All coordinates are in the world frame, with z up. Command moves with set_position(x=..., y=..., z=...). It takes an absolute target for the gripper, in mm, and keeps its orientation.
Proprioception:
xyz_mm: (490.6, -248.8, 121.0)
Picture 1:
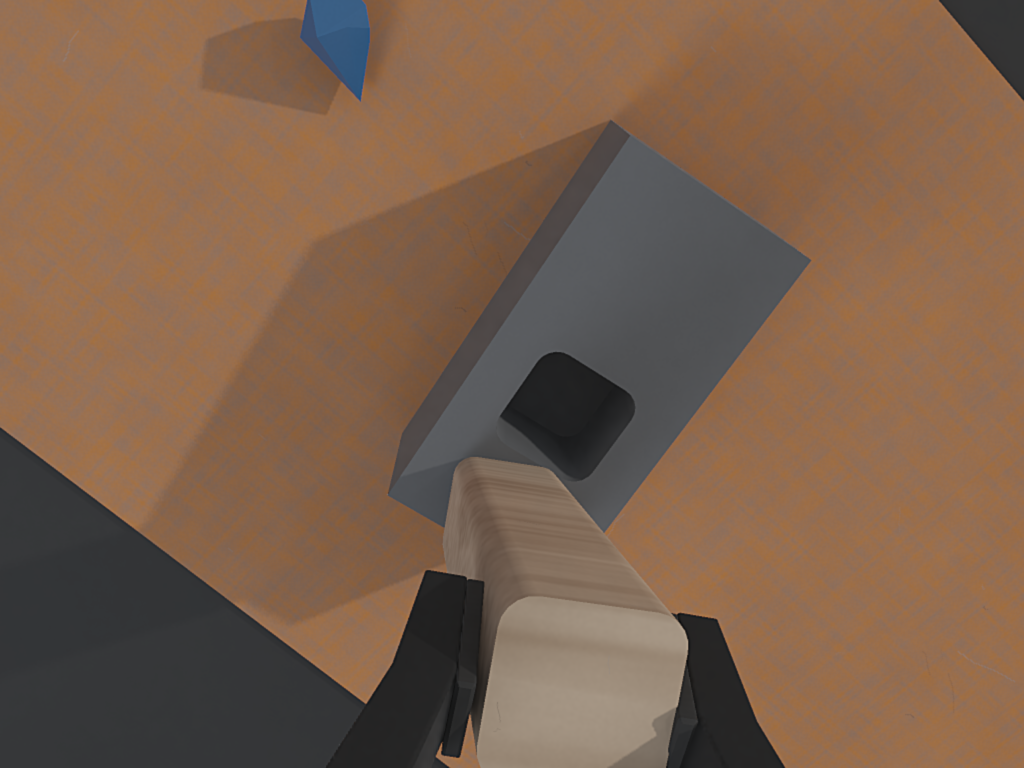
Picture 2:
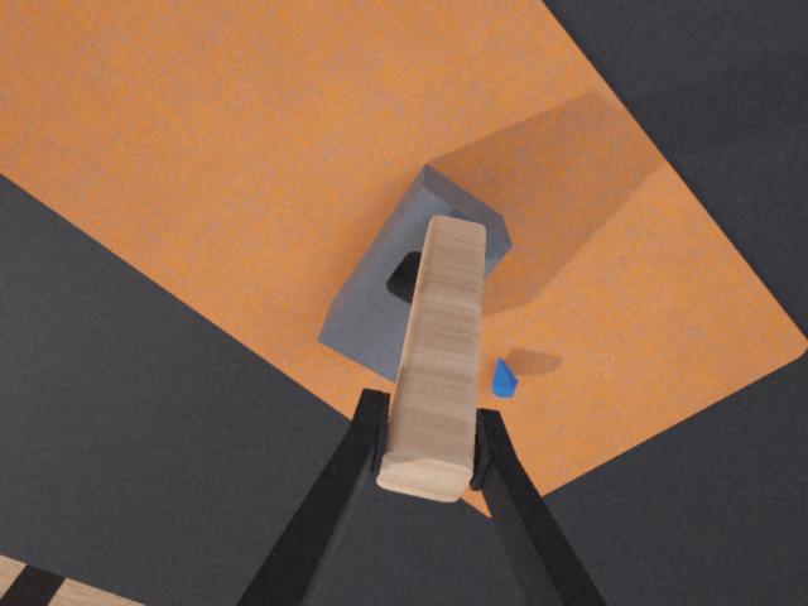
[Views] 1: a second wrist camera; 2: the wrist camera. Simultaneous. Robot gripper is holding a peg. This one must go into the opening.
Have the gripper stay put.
set_position(x=490.6, y=-248.8, z=121.0)
